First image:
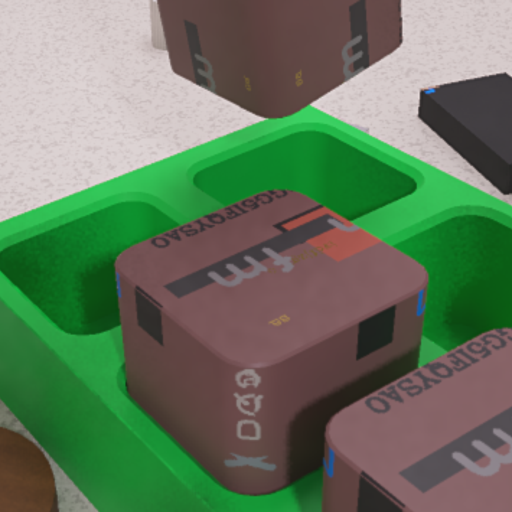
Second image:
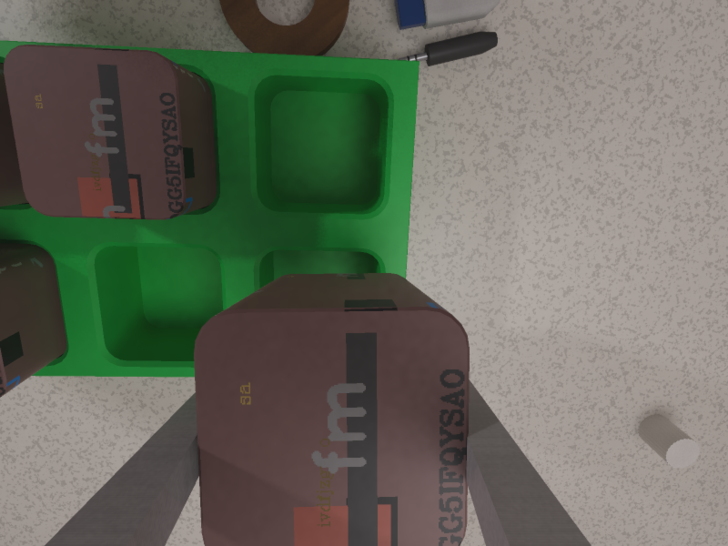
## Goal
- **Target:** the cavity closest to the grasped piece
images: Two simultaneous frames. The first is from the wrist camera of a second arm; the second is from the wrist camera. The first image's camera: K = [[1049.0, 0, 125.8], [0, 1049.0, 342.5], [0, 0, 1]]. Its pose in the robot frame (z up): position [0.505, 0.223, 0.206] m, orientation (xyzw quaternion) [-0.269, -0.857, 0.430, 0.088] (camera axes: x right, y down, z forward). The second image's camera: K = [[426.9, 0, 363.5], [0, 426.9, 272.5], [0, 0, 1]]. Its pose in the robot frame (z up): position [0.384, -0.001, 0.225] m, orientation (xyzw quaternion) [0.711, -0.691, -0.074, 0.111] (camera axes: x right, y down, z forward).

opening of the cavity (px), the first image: (302, 176)
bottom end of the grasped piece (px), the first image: (283, 54)
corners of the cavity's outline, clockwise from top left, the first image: (181, 171), (312, 120), (430, 180), (291, 243)
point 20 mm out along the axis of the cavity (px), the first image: (304, 115)
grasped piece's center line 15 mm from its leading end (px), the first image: (277, 6)
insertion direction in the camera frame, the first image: [0.08, 0.78, 0.61]
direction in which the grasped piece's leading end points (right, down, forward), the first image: [0.21, 0.70, 0.68]
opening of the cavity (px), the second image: (319, 310)
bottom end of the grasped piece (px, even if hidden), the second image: (341, 344)
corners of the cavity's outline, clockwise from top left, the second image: (257, 250), (382, 253), (376, 365), (261, 364)
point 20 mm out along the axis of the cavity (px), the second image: (317, 327)
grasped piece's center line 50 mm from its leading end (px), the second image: (337, 396)
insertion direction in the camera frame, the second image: [-0.05, -0.26, 0.96]
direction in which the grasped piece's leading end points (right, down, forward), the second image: [-0.03, -0.09, 1.00]
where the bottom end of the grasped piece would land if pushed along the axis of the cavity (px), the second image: (341, 310)
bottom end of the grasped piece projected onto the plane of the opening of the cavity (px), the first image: (282, 164)
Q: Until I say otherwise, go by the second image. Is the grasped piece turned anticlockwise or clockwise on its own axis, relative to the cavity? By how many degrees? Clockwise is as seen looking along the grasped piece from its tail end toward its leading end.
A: anticlockwise, 2.0°
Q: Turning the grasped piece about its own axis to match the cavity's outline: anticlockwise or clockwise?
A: clockwise
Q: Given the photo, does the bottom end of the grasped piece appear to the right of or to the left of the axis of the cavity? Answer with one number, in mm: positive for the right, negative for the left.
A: 10
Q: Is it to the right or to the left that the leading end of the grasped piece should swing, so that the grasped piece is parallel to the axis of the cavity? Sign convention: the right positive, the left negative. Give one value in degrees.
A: -1.6
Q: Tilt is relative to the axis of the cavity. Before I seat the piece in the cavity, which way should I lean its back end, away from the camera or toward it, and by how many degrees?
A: Away from the camera, by 9.9 degrees.
